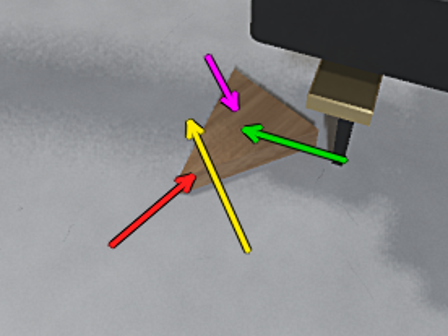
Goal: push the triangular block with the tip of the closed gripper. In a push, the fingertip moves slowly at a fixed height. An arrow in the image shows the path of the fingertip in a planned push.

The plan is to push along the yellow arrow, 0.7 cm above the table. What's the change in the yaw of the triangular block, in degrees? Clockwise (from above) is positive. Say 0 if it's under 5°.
52
